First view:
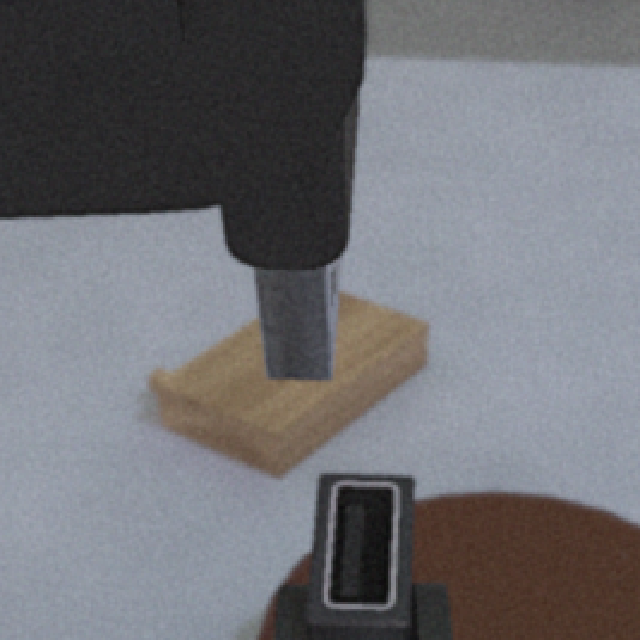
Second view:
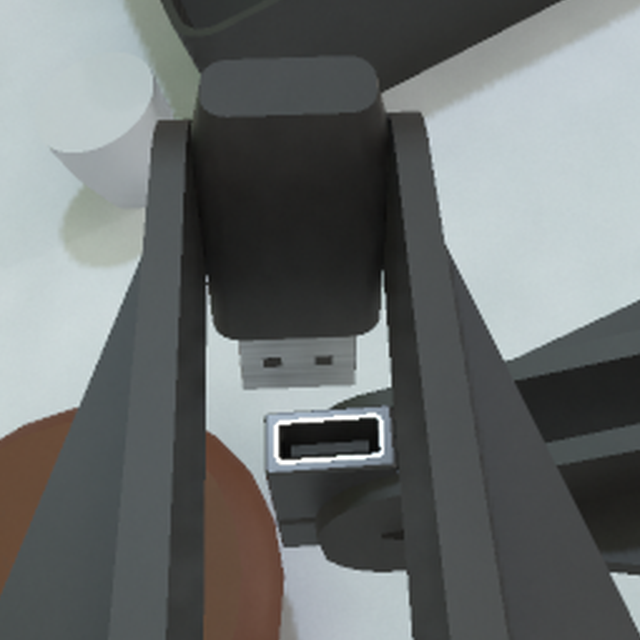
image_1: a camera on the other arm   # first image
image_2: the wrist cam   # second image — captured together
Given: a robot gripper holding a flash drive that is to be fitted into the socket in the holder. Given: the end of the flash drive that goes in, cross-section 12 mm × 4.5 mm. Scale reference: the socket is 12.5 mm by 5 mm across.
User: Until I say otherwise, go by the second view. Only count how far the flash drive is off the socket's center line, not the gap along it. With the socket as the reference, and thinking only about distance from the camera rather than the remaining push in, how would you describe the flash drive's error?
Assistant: Closer to the camera than the target

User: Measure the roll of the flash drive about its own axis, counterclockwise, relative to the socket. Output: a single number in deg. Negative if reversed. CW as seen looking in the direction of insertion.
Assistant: 0

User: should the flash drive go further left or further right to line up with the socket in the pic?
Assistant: further right

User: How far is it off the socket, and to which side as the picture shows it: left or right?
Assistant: 2.3 mm to the left

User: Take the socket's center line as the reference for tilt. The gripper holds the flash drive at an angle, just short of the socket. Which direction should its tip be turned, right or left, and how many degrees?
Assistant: Right, 4 degrees

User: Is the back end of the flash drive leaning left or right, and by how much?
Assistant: Right, 4°

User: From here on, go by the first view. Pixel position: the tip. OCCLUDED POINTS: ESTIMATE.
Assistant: (305, 315)

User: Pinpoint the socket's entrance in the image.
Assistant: (362, 543)

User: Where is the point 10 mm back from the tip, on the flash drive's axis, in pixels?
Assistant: (296, 203)

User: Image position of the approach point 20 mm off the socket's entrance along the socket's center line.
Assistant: (358, 373)

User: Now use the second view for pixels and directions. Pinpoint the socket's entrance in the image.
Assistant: (329, 438)

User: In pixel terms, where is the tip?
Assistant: (298, 370)

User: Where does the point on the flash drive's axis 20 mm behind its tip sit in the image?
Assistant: (294, 264)

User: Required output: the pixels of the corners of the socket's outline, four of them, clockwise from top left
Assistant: (278, 424), (378, 416), (381, 453), (278, 461)

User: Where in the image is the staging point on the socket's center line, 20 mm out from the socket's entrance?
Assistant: (317, 356)

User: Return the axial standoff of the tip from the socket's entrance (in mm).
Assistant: 23.5

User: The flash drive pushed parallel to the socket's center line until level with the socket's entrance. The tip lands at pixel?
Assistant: (314, 467)

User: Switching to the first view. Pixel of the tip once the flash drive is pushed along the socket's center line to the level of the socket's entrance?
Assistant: (320, 524)

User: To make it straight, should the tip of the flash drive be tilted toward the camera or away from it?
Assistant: The tip should be tilted 4° toward the camera.

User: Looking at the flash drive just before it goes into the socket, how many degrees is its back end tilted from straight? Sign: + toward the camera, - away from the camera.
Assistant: +4°
